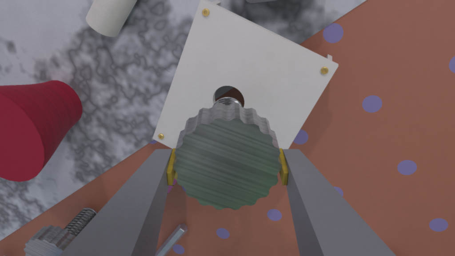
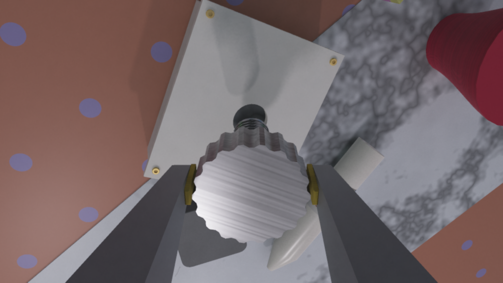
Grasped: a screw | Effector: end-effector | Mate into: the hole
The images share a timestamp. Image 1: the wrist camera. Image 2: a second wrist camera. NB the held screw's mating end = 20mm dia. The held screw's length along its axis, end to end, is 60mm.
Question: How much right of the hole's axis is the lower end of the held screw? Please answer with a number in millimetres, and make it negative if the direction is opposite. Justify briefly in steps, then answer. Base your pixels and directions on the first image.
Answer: Tip at (227, 111), hole at (228, 101)
Gap along the axis ≈ 16.6 mm
Pushed straight in, it lands at (234, 101)
Its miss has a component of 5.8 px right
Scale that way ≈ 1.54 px/mm
Offset = 5.8 / 1.54 = 3.8 mm
So: 3.8
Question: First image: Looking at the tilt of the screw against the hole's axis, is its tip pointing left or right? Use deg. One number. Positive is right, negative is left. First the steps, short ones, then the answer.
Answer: Tip at (227, 111)
50 mm back along its center line: (227, 155)
If it were straight, that would be at (200, 153)
The difference has a component of 26.5 px right
At about 2.06 px/mm, that's 26.5 / 2.06 = 12.9 mm
Its rear end leans asin(12.9 / 50) = 15° that way, so its tip points left
So: -15
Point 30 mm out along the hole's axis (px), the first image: (214, 120)
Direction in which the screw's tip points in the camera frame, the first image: [0.00, -0.44, 0.90]
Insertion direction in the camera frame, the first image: [0.26, -0.43, 0.87]
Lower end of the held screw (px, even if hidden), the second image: (251, 133)
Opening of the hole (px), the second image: (250, 120)
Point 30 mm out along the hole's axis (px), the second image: (265, 143)
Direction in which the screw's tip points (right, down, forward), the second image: [0.00, -0.44, 0.90]
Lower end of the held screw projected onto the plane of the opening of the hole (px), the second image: (244, 121)
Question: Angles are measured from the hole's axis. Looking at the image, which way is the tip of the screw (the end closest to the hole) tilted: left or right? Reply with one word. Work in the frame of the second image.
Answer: right
